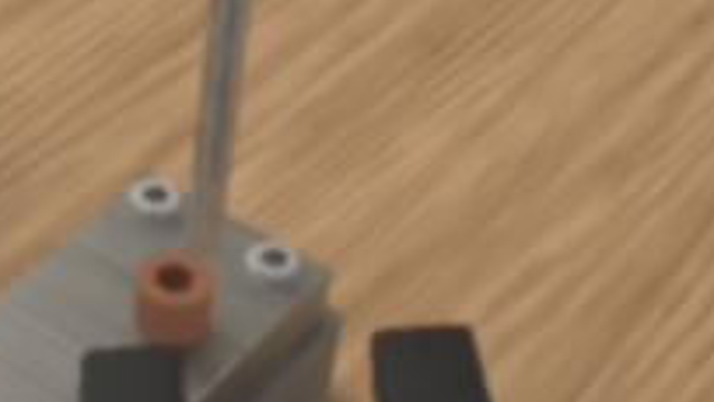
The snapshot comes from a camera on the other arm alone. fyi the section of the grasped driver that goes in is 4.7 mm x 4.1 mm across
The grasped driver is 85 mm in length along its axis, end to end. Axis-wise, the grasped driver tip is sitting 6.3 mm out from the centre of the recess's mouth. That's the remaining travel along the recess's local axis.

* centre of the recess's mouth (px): (174,277)
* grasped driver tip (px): (201,252)
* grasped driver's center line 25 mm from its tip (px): (225,50)
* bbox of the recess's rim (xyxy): [155, 263, 193, 291]
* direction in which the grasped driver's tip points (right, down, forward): [-0.09, 0.93, 0.36]
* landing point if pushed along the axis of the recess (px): (197,290)
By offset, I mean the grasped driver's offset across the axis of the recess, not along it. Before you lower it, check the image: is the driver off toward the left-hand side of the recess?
No
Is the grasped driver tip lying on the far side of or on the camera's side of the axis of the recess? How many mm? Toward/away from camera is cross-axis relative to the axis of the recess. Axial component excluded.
camera's side, 1.8 mm
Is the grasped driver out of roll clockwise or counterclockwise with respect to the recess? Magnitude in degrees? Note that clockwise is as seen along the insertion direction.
Unclear from this view: somewhere between 7 degrees clockwise and 23 degrees counterclockwise. I'd look again from closer, or from another side.
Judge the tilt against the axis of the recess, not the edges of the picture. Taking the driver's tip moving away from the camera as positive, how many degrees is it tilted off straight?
-19°
